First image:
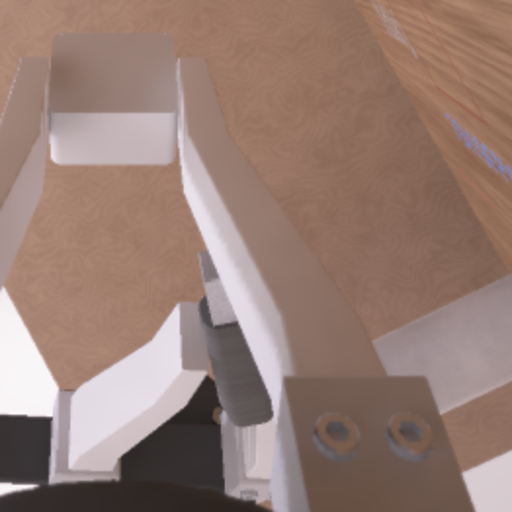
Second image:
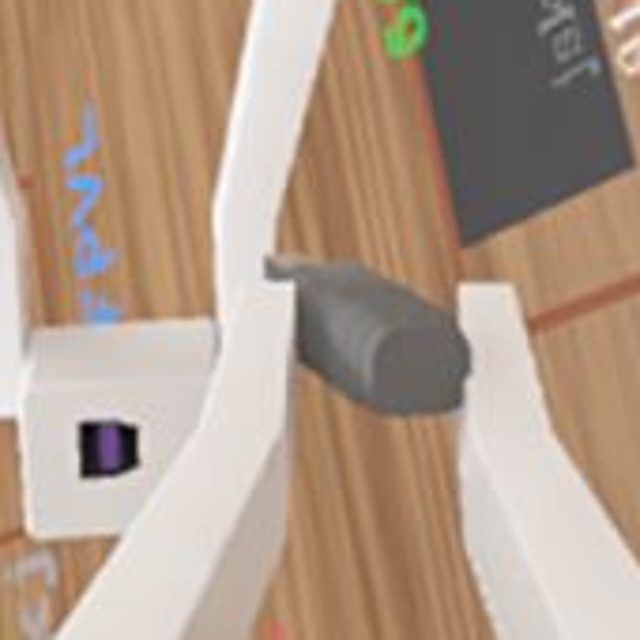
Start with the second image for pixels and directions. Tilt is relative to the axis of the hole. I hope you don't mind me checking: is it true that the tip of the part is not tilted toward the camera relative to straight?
Yes
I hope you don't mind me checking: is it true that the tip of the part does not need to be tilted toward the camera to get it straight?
No
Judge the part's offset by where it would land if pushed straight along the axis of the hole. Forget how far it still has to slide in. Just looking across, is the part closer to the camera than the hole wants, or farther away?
closer
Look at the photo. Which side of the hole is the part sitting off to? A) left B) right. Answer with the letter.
B
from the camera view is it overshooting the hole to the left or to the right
to the right
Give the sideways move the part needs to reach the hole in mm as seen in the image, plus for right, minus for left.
-23.1 mm
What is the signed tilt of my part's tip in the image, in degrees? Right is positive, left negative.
-12.4°
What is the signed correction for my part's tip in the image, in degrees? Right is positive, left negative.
12.4°
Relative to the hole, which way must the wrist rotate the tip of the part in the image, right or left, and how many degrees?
Right, 12.4 degrees
